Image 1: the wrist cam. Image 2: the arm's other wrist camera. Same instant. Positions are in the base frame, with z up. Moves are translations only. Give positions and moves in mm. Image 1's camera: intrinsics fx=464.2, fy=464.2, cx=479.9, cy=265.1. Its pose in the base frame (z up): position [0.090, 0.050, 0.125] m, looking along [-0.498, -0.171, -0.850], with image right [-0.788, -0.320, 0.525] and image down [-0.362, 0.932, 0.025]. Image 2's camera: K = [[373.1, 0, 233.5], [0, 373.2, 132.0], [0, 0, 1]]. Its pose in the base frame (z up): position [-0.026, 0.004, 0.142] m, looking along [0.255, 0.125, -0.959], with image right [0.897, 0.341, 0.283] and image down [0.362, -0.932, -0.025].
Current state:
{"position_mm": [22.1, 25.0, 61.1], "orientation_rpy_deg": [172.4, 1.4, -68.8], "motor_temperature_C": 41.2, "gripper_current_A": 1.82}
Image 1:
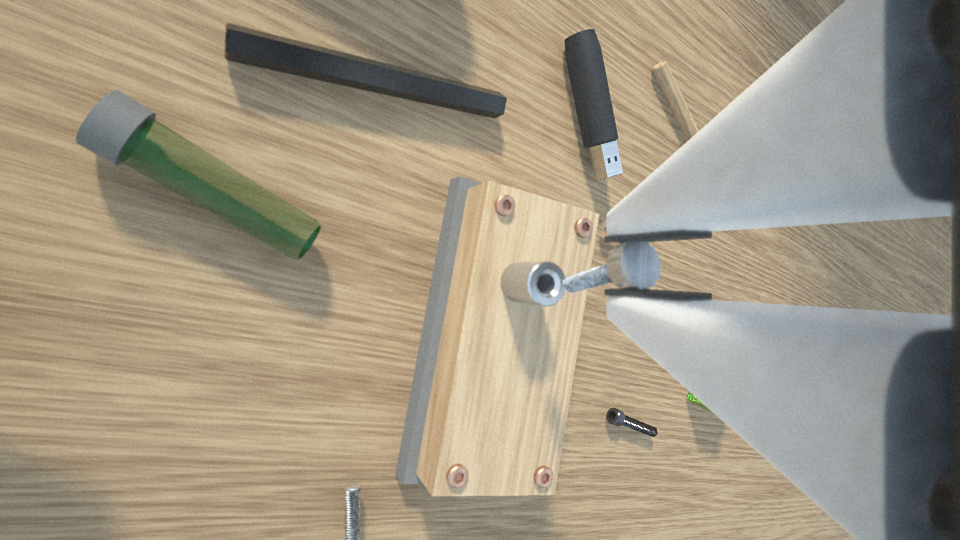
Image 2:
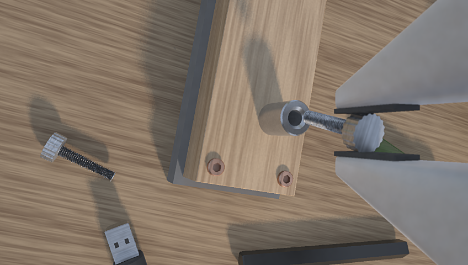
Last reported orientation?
[172.4, 1.4, -68.8]
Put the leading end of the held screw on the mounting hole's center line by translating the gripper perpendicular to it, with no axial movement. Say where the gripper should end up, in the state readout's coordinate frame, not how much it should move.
[23.0, 25.4, 61.0]
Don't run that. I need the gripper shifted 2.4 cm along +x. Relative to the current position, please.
[24.0, 0.0, 0.0]
